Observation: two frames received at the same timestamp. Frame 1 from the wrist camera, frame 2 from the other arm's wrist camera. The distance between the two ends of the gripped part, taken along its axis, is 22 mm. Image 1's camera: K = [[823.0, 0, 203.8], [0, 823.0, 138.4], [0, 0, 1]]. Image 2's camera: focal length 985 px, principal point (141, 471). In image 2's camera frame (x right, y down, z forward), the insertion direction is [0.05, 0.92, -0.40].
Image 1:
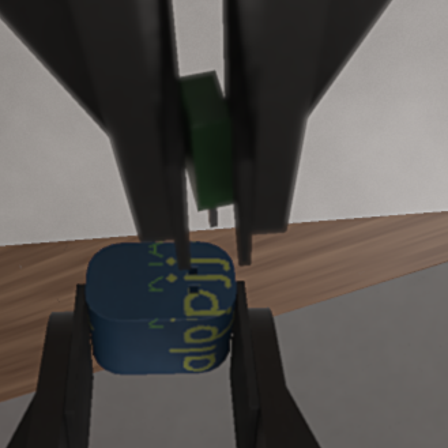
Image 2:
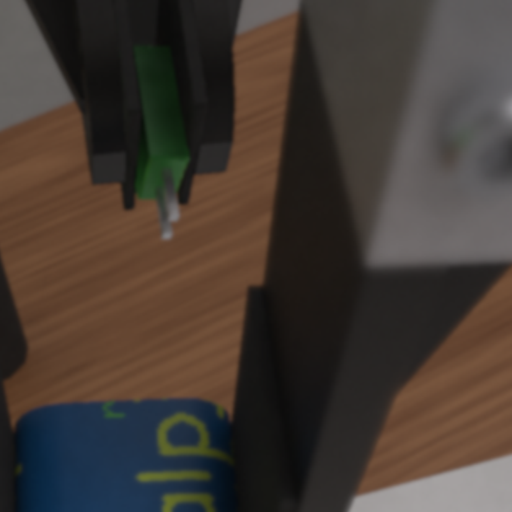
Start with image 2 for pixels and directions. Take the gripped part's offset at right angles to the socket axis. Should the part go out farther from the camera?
Yes
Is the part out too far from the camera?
No
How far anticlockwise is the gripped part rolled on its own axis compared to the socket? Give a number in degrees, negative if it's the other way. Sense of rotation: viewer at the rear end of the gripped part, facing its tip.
10
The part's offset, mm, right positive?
1.8 mm
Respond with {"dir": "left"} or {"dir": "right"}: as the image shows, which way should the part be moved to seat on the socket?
{"dir": "left"}
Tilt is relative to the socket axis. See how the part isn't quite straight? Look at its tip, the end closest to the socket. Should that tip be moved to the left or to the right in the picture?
Left
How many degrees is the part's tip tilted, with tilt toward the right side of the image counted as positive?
4°
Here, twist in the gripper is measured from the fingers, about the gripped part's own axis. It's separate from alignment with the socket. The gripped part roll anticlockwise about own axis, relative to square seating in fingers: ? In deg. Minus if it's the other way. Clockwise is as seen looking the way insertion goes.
10
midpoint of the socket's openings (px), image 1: (193, 279)
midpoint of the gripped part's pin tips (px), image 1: (210, 213)
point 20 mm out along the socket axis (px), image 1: (196, 194)
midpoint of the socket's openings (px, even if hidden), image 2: (168, 427)
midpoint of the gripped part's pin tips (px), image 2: (170, 227)
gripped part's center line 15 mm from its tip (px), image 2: (153, 117)
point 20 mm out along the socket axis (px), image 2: (157, 273)
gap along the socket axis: 22.5 mm
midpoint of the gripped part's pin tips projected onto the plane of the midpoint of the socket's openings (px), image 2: (184, 404)
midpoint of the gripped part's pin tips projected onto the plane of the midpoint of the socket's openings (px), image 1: (204, 309)
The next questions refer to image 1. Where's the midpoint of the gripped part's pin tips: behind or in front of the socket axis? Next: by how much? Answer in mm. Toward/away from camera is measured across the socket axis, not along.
5.2 mm in front
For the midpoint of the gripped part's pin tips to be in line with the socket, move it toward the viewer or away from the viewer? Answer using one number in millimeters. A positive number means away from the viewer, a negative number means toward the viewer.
5.2
